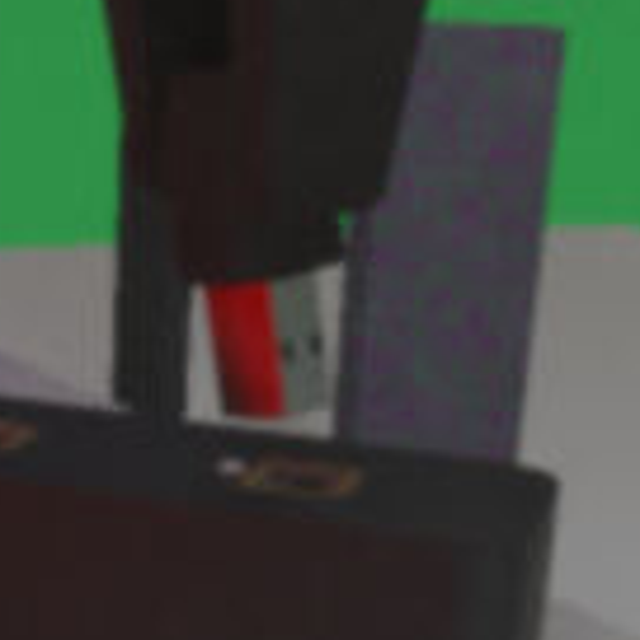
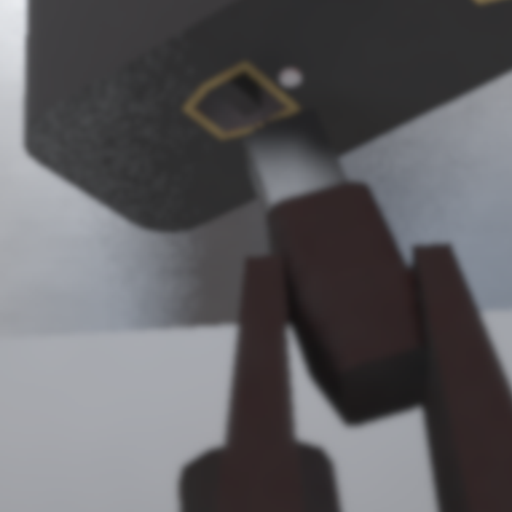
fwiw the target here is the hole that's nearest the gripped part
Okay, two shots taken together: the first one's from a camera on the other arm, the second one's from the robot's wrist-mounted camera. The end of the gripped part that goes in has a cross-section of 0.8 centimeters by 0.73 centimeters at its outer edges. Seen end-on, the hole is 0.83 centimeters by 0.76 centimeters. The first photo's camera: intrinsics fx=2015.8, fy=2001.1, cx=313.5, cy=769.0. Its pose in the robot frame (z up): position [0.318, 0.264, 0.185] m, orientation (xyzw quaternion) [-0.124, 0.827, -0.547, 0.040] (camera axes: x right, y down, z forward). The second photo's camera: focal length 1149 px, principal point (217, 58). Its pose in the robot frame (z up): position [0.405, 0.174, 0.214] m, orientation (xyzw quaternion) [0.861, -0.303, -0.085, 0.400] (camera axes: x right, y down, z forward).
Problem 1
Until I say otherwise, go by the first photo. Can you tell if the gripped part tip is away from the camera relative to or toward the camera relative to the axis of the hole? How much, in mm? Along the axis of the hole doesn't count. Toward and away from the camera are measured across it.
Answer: 3 mm away

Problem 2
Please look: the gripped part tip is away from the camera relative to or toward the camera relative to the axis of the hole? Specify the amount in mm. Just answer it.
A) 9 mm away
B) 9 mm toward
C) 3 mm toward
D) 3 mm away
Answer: D

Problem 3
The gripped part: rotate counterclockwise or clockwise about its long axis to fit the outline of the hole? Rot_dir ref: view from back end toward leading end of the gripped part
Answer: counterclockwise

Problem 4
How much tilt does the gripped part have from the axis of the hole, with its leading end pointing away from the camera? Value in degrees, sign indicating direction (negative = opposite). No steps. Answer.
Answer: -2.7

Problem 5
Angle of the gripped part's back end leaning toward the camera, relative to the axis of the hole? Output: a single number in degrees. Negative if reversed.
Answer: -2.7
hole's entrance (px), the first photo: (303, 478)
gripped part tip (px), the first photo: (281, 410)
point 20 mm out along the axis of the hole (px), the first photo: (319, 250)
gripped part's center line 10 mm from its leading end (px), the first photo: (266, 297)
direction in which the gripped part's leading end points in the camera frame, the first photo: [0.12, 0.93, 0.35]
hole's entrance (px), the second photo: (237, 104)
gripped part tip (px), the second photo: (280, 142)
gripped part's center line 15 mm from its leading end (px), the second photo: (328, 255)
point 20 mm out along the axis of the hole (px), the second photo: (260, 271)
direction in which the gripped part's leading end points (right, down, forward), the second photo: [-0.25, -0.63, 0.73]
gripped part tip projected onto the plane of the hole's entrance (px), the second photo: (274, 102)
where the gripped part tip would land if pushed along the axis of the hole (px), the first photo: (277, 467)
